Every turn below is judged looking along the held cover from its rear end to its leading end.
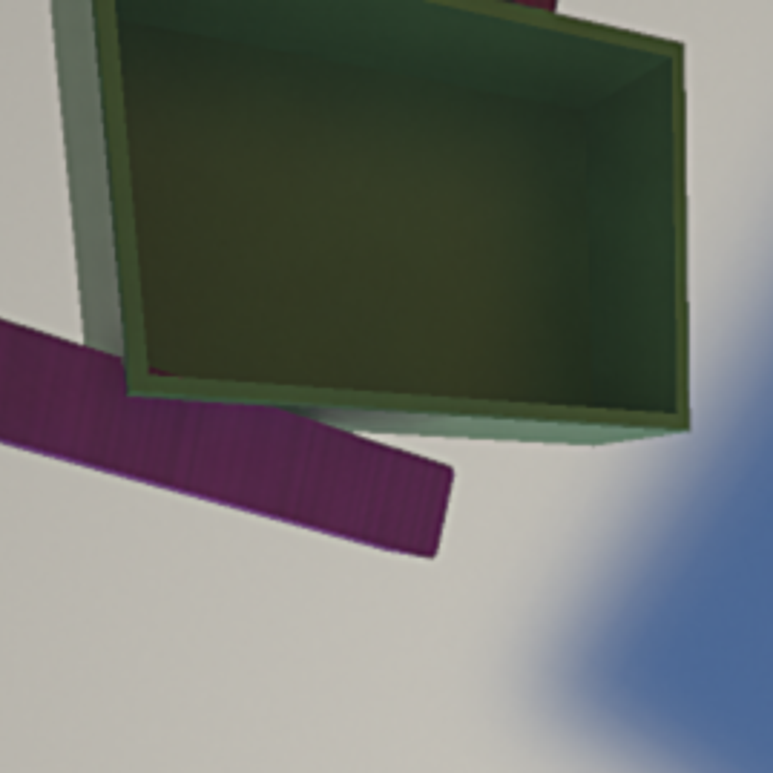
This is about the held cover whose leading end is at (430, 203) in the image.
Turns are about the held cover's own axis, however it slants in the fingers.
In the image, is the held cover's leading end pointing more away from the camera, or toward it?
toward
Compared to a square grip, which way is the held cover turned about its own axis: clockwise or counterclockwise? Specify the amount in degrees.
15 degrees clockwise
